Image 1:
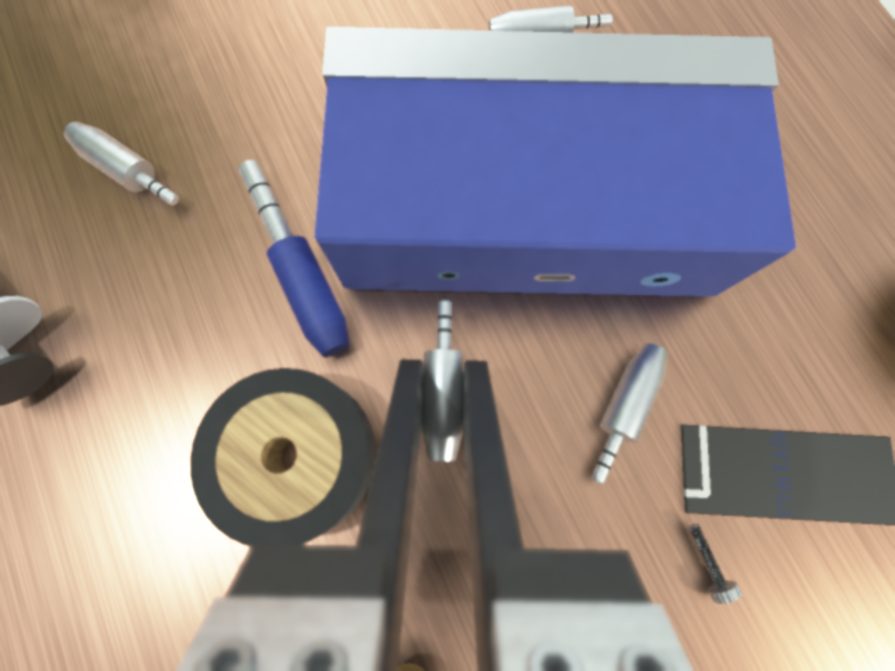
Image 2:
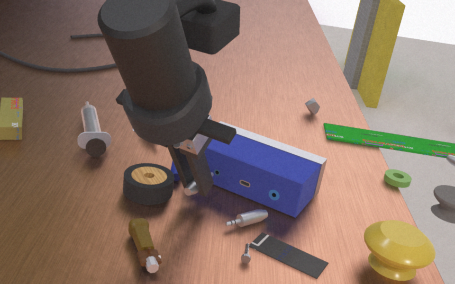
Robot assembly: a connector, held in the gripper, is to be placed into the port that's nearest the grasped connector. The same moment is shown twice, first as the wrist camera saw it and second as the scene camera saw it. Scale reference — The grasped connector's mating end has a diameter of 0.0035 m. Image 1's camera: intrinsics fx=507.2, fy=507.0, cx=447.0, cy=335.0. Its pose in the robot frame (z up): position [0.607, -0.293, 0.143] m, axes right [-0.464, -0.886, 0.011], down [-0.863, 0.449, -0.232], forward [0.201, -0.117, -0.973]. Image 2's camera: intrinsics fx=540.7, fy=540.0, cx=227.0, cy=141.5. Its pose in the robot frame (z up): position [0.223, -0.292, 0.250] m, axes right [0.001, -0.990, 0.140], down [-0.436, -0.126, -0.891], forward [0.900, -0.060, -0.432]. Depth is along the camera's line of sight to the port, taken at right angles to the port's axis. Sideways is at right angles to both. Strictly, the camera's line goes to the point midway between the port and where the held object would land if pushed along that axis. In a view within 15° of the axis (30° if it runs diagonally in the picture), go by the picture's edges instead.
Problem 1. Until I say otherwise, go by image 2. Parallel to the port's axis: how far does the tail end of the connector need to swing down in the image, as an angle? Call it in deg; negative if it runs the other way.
0.3
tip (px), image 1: (445, 301)
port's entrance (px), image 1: (448, 275)
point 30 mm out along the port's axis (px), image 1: (446, 387)
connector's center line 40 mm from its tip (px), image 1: (441, 458)
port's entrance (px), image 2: (217, 172)
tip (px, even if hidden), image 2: (212, 173)
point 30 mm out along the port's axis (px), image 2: (199, 185)
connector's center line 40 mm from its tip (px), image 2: (187, 191)
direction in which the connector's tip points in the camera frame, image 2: [0.48, -0.32, 0.82]
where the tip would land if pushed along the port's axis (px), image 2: (216, 170)
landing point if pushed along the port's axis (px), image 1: (445, 273)
